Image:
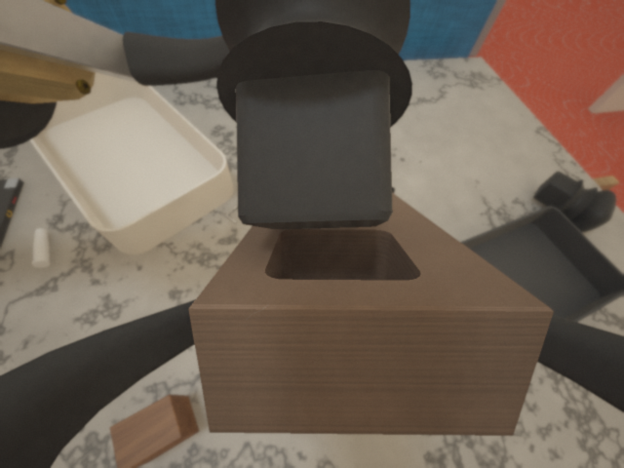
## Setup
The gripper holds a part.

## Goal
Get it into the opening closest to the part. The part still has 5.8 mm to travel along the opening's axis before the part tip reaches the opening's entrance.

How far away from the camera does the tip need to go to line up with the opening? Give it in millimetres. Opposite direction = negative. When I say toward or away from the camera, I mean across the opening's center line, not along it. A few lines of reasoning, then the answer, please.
Tip at (319, 225), opening at (338, 249)
Gap along the axis ≈ 5.8 mm
Pushed straight in, it lands at (319, 247)
Its miss has a component of 1.0 px away from the camera
Scale that way ≈ 1.47 px/mm
Offset = 1.0 / 1.47 = 0.7 mm
So: -0.7

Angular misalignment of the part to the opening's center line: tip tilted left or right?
Right

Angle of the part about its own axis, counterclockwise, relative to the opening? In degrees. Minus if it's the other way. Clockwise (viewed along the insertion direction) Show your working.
Across its tip, its midline runs from (260, 227) to (381, 223)
Matched to the opening, that would run from (258, 226) to (380, 224)
So it's rolled about 6° clockwise
So: -6

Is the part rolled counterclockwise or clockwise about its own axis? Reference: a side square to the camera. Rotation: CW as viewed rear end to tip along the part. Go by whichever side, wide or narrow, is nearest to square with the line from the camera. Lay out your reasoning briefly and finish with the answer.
Across its tip, its midline runs from (260, 227) to (381, 223)
Square to the camera, that would run from (258, 226) to (380, 224)
So it's rolled about 5° clockwise
So: Clockwise

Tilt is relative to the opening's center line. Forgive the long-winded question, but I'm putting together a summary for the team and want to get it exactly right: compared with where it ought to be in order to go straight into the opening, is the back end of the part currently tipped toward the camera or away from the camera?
Away

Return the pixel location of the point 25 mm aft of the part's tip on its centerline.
(317, 124)

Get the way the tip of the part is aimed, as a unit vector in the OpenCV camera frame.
[0.02, 1.00, -0.02]

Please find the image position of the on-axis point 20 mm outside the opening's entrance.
(341, 166)

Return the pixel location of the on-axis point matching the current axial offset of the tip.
(339, 226)
